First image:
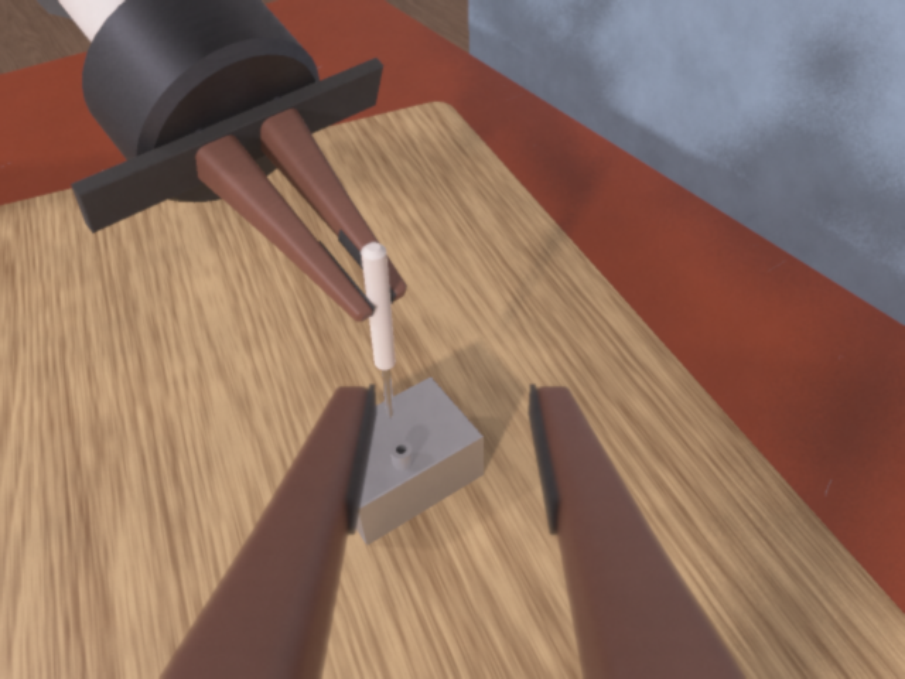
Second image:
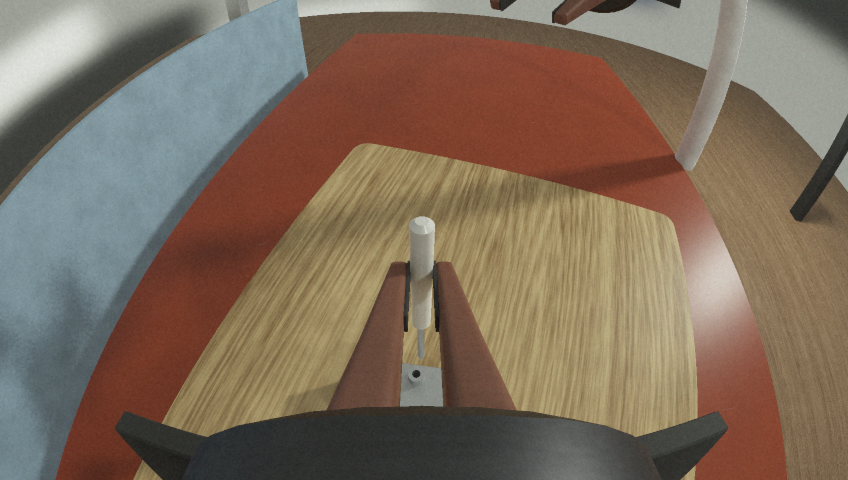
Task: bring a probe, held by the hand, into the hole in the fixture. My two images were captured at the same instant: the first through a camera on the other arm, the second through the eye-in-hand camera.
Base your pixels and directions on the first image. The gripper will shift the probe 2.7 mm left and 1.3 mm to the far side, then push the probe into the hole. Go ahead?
Not yet. That move goes the wrong way. Tilt the probe's tail end 3 deg to the far side, pivoting on its tip. Move the probe 2.7 mm right and 1.3 mm to the far side. Then slide it straight in.
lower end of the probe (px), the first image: (390, 419)
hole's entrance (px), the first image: (401, 449)
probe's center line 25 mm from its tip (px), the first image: (387, 385)
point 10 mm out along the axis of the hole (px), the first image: (399, 437)
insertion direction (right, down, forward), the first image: [0.03, 0.69, 0.72]
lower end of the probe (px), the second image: (420, 359)
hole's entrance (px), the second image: (416, 373)
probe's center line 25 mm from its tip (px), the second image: (421, 338)
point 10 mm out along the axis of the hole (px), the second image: (416, 368)
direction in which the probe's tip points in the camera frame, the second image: [0.00, 0.71, 0.71]
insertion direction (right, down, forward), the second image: [0.00, 0.66, 0.75]
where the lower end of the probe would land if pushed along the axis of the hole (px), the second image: (421, 374)
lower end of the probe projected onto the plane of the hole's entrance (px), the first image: (396, 452)
